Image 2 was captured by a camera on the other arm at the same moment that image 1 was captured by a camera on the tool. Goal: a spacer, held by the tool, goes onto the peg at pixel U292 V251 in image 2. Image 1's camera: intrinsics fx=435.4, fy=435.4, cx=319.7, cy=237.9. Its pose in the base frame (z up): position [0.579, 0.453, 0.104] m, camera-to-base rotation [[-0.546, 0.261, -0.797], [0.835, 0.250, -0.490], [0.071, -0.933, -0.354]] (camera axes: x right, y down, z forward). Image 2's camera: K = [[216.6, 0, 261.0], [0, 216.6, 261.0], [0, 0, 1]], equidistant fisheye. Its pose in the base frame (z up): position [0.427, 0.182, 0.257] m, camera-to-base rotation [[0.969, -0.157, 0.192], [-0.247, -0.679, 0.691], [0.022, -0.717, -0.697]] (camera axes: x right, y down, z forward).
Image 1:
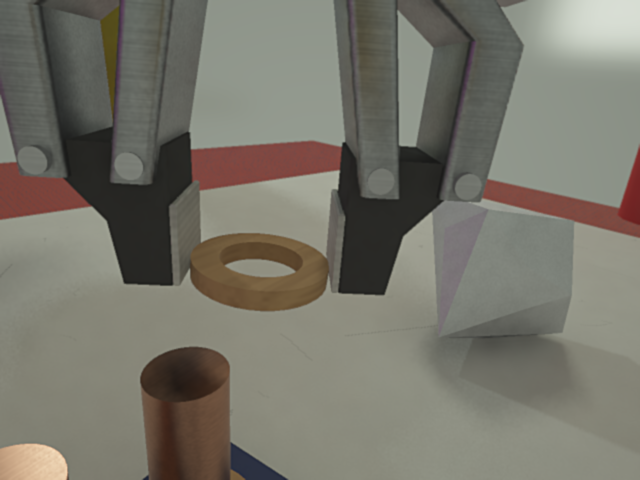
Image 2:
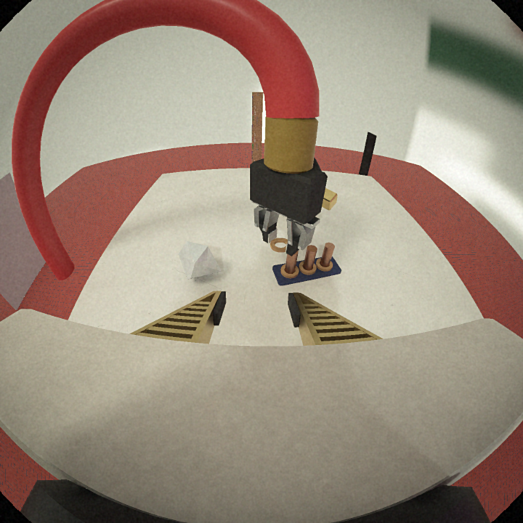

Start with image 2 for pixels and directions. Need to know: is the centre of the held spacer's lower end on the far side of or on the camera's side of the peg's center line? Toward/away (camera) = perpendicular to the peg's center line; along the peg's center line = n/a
Camera's side

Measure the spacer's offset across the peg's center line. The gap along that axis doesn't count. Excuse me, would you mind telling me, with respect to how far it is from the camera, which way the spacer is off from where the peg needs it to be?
Too near the camera

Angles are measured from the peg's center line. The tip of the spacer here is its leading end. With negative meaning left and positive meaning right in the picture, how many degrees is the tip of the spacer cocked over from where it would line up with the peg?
3°

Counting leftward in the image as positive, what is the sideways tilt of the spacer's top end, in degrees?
3°

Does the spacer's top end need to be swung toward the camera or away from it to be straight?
The top end needs to be swung toward the camera.

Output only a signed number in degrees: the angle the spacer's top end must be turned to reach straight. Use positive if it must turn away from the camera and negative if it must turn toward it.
-2
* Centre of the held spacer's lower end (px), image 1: [260, 276]
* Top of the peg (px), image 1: [186, 371]
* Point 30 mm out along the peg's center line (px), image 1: [179, 221]
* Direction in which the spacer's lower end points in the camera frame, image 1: [-0.14, 0.93, 0.35]
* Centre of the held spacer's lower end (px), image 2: [280, 246]
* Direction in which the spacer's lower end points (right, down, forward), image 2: [0.02, 0.75, 0.66]
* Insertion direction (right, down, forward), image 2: [-0.02, 0.72, 0.70]
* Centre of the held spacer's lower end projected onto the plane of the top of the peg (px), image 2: [279, 253]
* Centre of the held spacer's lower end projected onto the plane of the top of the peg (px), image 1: [258, 328]
